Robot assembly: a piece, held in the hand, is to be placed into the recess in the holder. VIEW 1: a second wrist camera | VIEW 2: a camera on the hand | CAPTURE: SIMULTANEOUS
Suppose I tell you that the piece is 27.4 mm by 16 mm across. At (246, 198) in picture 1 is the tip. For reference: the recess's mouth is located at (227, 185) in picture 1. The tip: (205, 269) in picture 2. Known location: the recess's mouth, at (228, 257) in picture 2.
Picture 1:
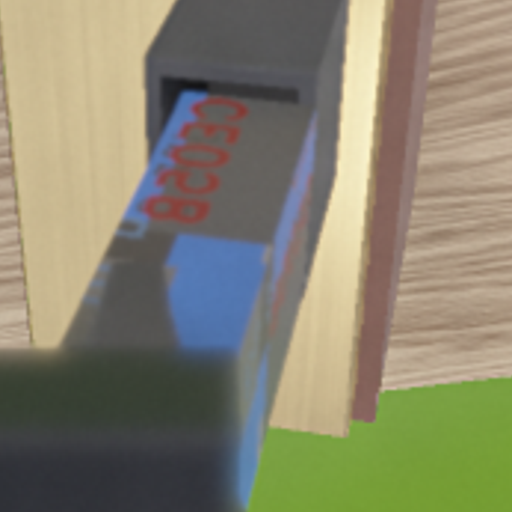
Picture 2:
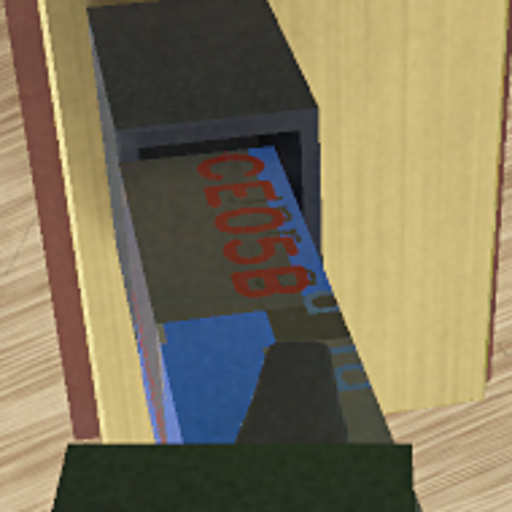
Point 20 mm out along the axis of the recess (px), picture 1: (192, 273)
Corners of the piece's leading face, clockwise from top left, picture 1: (184, 91), (317, 105), (303, 296), (184, 280)
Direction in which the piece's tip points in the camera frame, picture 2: [-0.22, -0.62, 0.75]
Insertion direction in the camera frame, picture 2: [-0.22, -0.62, 0.75]
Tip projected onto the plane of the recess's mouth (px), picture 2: (202, 259)
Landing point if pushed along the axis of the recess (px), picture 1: (249, 189)
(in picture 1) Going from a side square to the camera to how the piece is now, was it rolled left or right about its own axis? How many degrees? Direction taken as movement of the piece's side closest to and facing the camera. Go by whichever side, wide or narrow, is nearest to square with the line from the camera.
15° left
